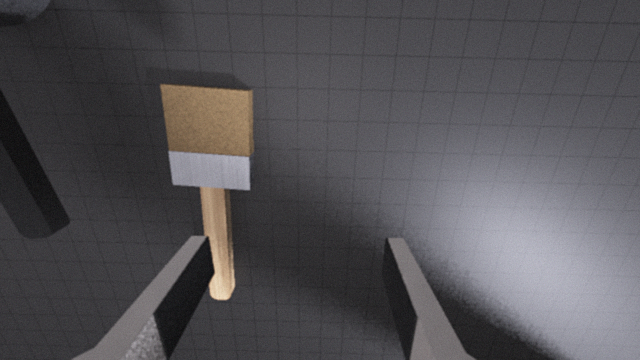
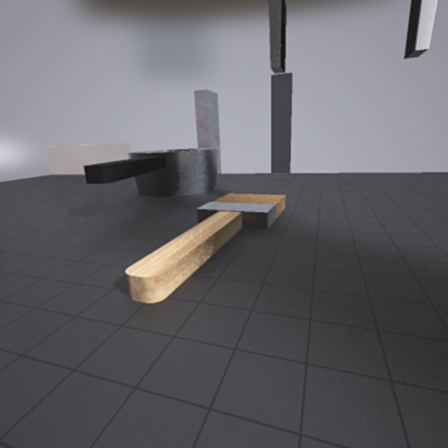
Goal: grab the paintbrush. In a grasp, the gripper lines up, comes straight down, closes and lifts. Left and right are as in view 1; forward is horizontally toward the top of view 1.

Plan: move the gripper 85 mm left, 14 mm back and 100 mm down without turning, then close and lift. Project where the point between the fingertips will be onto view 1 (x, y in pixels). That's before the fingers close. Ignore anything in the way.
(200, 189)

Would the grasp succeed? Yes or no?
No

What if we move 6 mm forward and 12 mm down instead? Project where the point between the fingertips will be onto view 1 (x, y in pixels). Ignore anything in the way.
(299, 226)

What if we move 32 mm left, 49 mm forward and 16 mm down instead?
(219, 131)
